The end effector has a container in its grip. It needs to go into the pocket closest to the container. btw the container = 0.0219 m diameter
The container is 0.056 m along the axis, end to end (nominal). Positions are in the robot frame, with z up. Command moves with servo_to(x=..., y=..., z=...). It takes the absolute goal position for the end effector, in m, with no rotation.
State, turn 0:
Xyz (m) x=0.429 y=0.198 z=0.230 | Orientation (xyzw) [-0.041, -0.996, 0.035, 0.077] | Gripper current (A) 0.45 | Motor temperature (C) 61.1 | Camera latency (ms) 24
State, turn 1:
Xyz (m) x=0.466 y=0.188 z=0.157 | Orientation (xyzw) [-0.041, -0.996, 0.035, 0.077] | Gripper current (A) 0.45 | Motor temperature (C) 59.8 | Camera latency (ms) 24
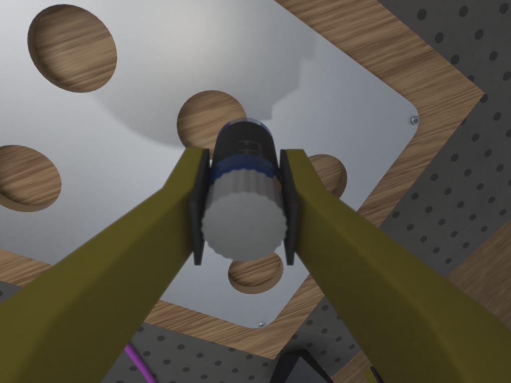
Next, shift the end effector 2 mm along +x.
servo_to(x=0.468, y=0.188, z=0.157)
